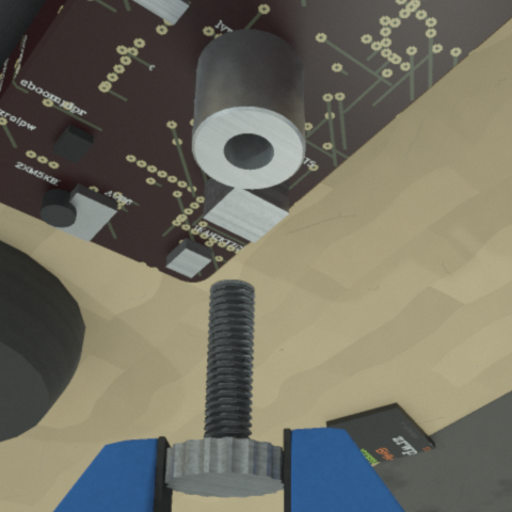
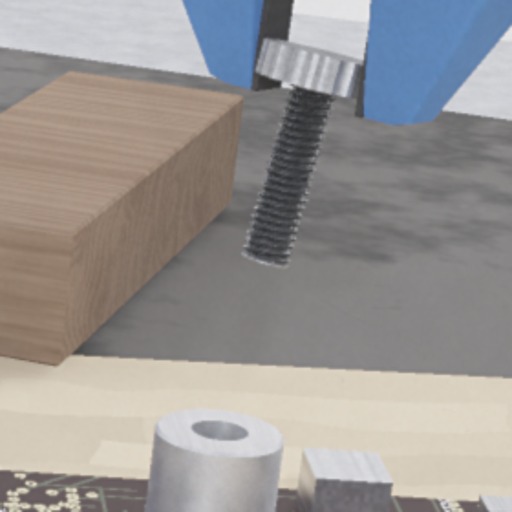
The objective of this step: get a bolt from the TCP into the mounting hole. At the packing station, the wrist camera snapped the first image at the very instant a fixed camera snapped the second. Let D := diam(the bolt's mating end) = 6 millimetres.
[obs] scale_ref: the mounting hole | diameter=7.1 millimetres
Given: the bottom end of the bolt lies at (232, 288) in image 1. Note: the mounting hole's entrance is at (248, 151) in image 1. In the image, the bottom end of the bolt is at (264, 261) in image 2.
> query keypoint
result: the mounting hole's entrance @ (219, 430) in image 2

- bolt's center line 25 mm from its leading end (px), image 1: (226, 478)
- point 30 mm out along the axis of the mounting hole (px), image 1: (244, 328)
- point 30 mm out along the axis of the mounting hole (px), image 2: (248, 198)
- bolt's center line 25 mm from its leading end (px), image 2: (322, 59)
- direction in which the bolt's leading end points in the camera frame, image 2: [-0.22, 0.94, 0.24]
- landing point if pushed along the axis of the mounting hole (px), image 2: (242, 432)
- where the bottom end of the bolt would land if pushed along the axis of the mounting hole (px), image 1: (236, 162)

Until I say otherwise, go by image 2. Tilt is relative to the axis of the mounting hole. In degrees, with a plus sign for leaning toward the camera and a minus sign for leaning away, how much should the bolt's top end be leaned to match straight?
+8°

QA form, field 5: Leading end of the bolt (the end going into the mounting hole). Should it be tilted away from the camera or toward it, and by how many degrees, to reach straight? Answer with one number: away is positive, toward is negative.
8°

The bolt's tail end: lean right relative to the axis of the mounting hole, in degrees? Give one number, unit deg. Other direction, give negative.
9

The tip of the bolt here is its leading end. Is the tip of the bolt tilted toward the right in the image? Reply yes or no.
no

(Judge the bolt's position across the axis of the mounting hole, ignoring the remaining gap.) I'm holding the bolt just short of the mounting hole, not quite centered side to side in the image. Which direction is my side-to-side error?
Rightward.
